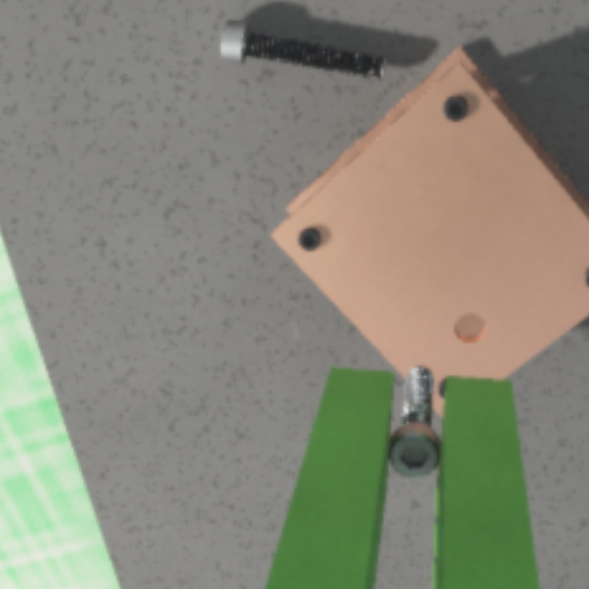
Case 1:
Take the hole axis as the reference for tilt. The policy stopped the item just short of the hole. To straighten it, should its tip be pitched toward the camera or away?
Its tip should be pitched toward the camera.
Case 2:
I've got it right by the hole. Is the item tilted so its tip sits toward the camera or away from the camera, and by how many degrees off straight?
Tip away from the camera, 3°
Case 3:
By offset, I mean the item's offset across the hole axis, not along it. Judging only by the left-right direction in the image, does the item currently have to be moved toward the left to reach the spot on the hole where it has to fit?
No
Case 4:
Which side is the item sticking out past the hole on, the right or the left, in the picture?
left
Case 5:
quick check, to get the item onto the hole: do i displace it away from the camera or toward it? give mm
away from the camera, 1 mm
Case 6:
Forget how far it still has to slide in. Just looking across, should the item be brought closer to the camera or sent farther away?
farther away
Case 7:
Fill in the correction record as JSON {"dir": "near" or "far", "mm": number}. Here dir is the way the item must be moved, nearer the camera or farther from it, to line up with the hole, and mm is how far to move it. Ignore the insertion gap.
{"dir": "far", "mm": 1}
